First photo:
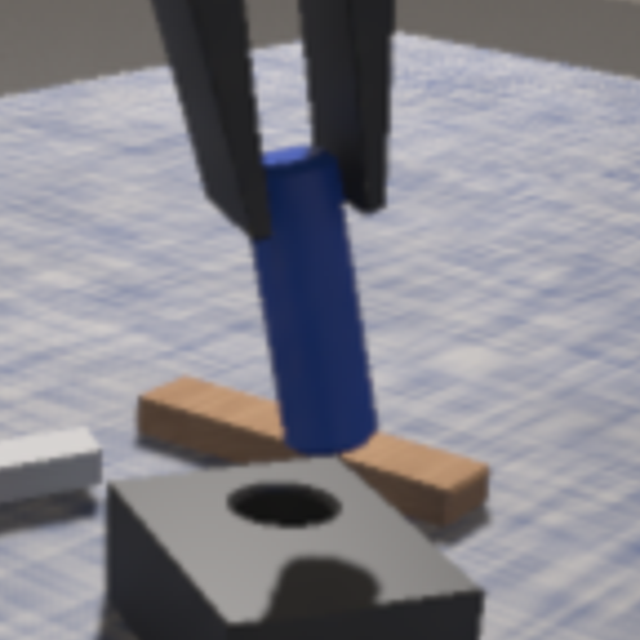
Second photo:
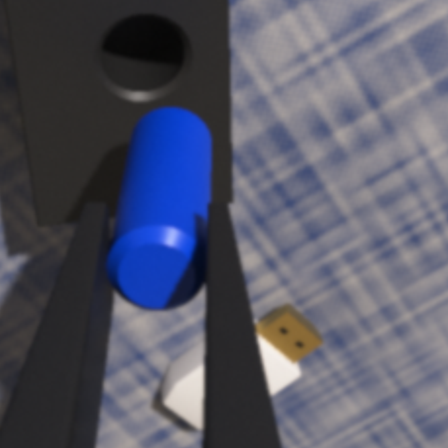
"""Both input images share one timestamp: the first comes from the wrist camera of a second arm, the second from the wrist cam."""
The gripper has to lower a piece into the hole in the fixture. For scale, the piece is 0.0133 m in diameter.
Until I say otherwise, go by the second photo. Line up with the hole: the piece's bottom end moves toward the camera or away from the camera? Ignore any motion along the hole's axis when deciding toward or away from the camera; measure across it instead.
Toward
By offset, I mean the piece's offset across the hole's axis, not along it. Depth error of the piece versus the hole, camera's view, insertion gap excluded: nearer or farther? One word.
farther
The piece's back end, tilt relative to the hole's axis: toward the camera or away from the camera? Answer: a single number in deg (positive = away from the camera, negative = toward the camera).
-9
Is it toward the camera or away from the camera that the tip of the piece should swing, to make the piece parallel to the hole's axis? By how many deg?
Toward, 9°
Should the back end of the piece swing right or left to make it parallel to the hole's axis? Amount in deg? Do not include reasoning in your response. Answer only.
Right, 9°
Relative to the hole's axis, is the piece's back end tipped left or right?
Left
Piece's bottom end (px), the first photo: (333, 444)
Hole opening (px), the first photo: (284, 504)
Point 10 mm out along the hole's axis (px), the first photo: (288, 439)
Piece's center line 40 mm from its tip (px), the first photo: (286, 159)
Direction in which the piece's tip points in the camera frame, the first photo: [0.19, 0.91, 0.36]
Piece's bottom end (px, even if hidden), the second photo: (171, 140)
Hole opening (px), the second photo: (143, 58)
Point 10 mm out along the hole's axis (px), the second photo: (150, 87)
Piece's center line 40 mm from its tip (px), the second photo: (156, 273)
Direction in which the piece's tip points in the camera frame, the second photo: [0.00, -0.43, 0.90]
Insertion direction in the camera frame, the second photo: [-0.18, -0.53, 0.83]
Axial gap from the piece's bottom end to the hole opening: 12.4 mm
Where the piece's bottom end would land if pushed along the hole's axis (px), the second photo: (162, 102)
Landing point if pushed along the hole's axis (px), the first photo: (327, 527)
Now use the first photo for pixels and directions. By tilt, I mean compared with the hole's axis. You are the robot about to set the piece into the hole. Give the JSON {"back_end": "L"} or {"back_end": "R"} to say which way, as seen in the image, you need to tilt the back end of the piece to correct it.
{"back_end": "R"}
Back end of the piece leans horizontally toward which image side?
Left
